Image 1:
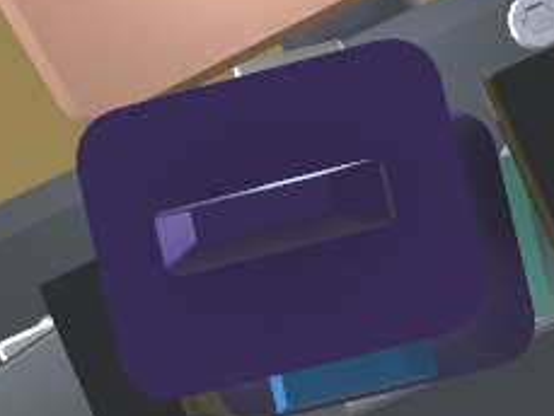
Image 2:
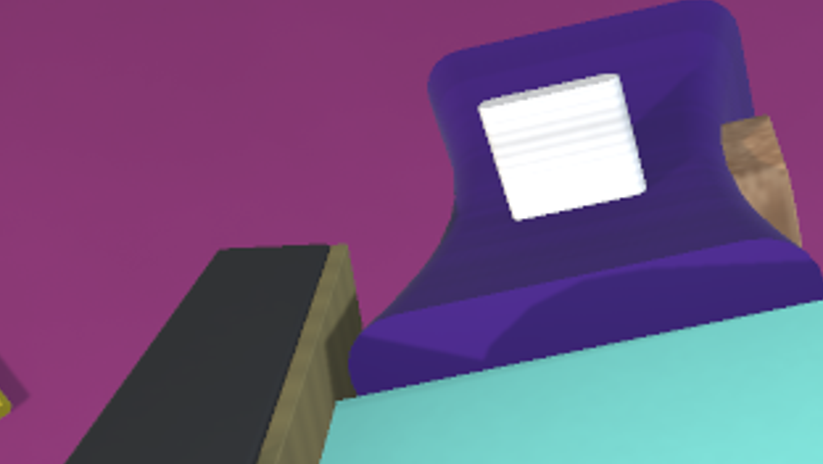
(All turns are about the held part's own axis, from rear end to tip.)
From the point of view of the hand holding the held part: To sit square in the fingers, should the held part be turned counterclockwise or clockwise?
clockwise

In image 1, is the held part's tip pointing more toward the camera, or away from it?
toward
